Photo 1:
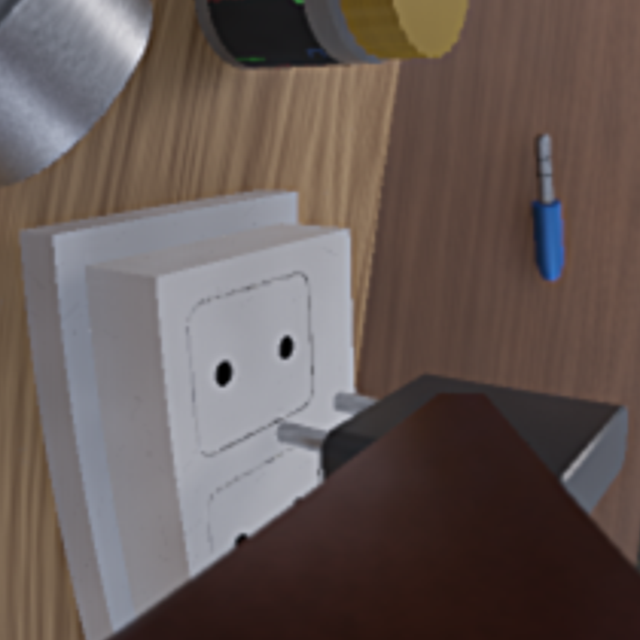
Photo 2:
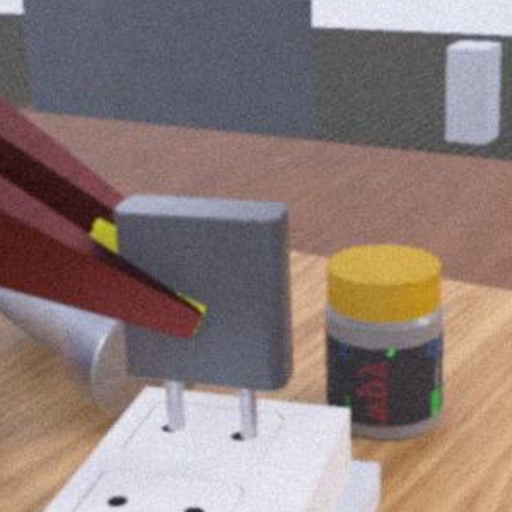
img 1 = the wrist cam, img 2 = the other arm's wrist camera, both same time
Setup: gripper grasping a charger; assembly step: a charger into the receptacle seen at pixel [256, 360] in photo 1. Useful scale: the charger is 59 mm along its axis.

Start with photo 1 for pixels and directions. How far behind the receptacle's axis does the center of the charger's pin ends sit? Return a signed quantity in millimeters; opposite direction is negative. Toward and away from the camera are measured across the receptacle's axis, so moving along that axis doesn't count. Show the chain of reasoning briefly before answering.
Photo 1: tip at (310,415), receptacle at (256,360)
Photo 2: tip at (213,432), receptacle at (205,432)
Let g be the gap along the axis, d the offset away from photo 1's camera, and s the offset downward in photo 1
s ≈ 8.4 mm
In photo 1 it looks 12.6 mm out along the axis: 0.78 g + 0.62 d - 0.02 s = 12.6
In photo 2 it looks -0.2 mm out along the axis: 0.88 g - 0.34 d - 0.34 s = -0.2
Solving: g = 7.4 mm, d = 11.3 mm
=> +11.3
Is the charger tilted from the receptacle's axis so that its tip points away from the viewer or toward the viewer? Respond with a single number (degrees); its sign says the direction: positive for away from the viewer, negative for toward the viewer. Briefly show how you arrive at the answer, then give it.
Tip at (310,415)
50 mm back along its center line: (548,466)
If it were straight, that would be at (548,463)
The difference has a component of 0.6 px away from the viewer
At about 1.79 px/mm, that's 0.6 / 1.79 = 0.3 mm
Its back end leans asin(0.3 / 50) = 0° that way
=> 0
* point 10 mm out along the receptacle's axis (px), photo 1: (297,368)
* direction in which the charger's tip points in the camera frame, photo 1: [-0.91, -0.09, 0.40]
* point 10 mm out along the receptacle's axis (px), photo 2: (202,397)
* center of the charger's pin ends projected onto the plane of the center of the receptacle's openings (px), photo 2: (214,458)
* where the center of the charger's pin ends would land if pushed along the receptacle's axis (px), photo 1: (281,408)
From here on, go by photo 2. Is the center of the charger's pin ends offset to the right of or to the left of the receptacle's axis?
right
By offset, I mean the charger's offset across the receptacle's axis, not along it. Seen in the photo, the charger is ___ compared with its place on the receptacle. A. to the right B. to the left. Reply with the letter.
A
